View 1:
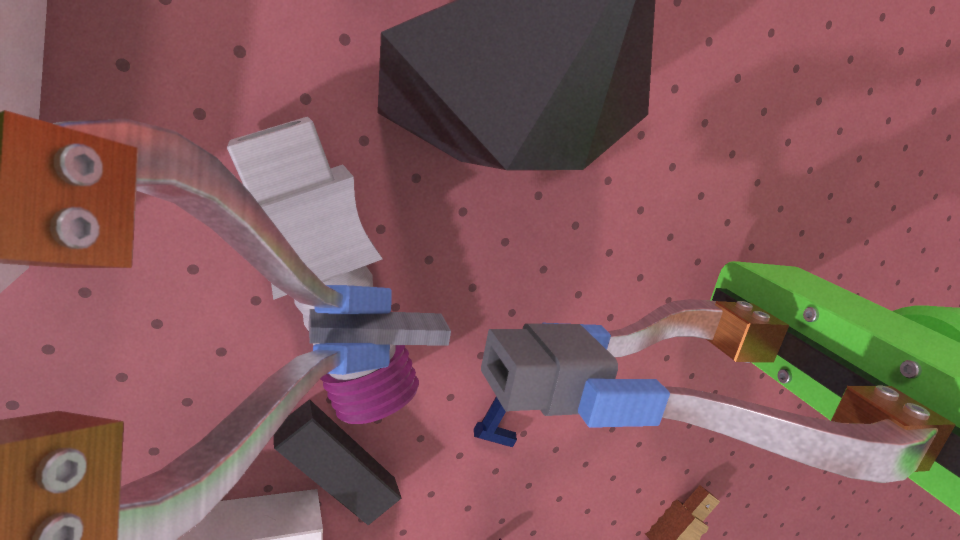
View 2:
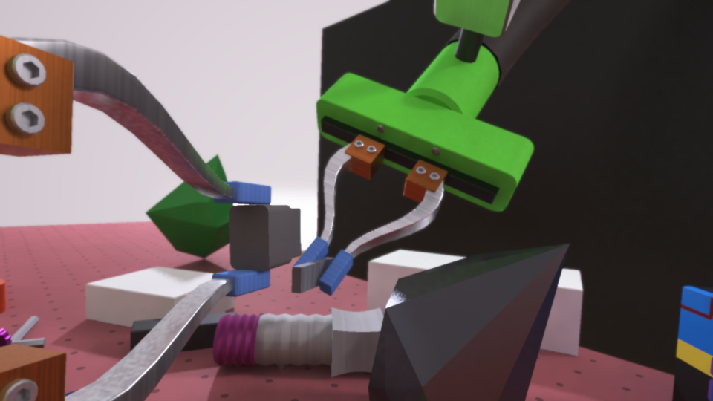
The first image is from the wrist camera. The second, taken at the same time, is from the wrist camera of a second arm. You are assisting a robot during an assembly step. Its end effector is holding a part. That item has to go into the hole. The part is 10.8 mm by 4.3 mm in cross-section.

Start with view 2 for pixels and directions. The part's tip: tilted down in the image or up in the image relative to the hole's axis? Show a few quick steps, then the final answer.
Tip at [296, 280]
20 mm back along its center line: [317, 272]
If it were straight, that would be at [317, 271]
The difference has a component of 1.2 px down in the image
At about 2.19 px/mm, that's 1.2 / 2.19 = 0.5 mm
Its back end leans asin(0.5 / 20) = 1° that way, so its tip points up in the image
=> Up
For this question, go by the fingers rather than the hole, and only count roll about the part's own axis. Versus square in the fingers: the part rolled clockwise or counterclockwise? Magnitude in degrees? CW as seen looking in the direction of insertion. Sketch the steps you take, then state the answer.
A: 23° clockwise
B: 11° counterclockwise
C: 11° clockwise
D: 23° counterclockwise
Across its tip, its midline runs from [296, 293] to [296, 267]
Square in the fingers, that would run from [291, 291] to [301, 268]
So it's rolled about 23° clockwise
=> A
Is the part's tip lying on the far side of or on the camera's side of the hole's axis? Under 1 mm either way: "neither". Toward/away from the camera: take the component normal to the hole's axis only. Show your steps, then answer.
View 2: tip at [296, 280], hole at [287, 231]
View 1: tip at [444, 329], hole at [497, 368]
Let g be the gap along the axis, d the offset away from view 2's camera, and s the offset downward in view 2
s ≈ 19.8 mm
In view 2 it looks 0.7 mm out along the axis: 0.5 g - 0.86 d + 0.1 s = 0.7
In view 1 it looks 13.9 mm out along the axis: 0.92 g + 0.29 d + 0.26 s = 13.9
Solving: g = 7.6 mm, d = 5.9 mm
=> Far side
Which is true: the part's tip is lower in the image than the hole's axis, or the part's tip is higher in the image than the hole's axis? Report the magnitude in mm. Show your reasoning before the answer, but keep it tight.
Tip at [296, 280], hole at [287, 231]
Gap along the axis ≈ 7.6 mm
Pushed straight in, it lands at [287, 283]
Its miss has a component of 50.1 px down in the image
Scale that way ≈ 2.54 px/mm
Offset = 50.1 / 2.54 = 19.7 mm
=> 19.7 mm lower
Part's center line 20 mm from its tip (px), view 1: [370, 327]
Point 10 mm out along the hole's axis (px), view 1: [458, 368]
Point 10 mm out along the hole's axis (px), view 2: [299, 229]
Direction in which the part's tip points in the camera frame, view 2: [-0.35, 0.00, -0.94]
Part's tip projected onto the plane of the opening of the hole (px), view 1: [471, 329]
